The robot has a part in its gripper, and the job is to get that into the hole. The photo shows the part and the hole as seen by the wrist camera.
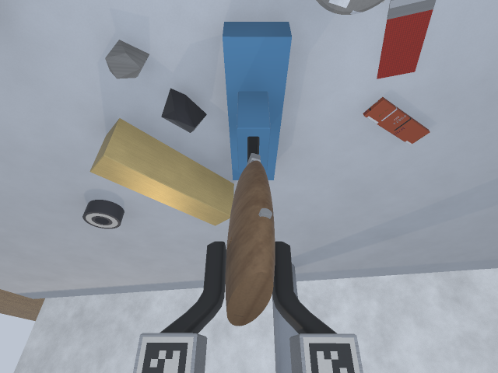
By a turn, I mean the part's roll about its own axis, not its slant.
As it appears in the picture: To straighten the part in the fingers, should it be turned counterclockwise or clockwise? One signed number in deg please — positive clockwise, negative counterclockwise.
-18.3

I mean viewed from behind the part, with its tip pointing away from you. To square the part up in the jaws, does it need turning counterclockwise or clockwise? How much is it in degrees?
counterclockwise, 18.3°

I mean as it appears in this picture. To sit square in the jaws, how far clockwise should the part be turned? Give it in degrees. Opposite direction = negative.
-18.3
